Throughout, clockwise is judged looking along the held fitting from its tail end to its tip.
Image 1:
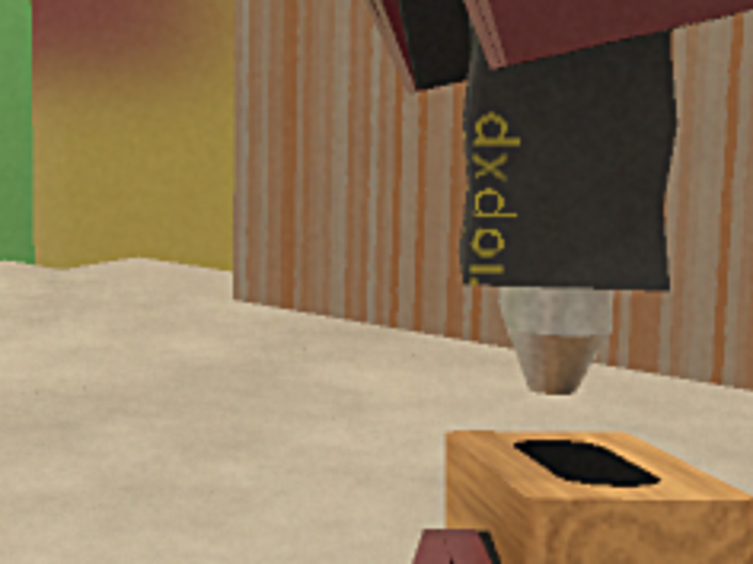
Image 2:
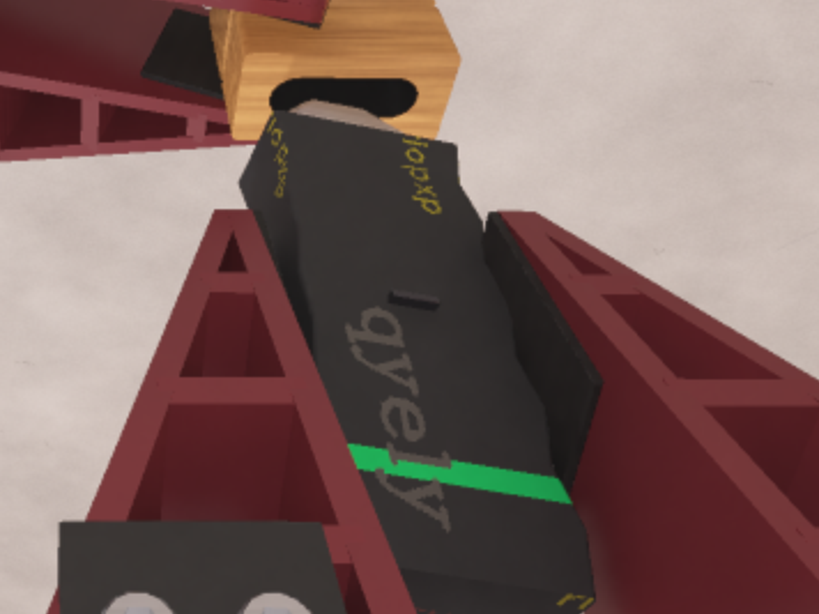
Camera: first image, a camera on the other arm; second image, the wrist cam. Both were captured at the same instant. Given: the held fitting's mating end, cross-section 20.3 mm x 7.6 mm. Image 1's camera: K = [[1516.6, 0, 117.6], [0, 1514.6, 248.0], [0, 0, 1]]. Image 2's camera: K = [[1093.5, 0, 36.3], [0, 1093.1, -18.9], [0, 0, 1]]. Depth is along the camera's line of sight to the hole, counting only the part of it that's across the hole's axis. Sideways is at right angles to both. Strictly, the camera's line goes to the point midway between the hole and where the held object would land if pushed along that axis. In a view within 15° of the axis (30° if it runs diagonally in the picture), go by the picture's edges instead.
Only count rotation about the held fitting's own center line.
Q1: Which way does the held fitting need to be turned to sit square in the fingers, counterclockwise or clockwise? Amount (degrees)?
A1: Counterclockwise, 11.2°
